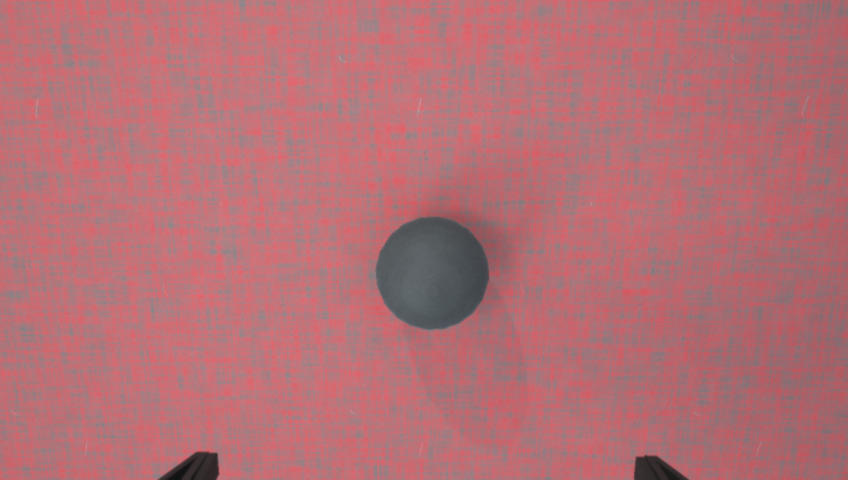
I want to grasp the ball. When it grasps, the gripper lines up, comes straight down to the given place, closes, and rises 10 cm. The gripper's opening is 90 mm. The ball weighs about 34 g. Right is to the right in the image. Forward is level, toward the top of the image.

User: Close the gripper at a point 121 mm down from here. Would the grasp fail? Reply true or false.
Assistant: true
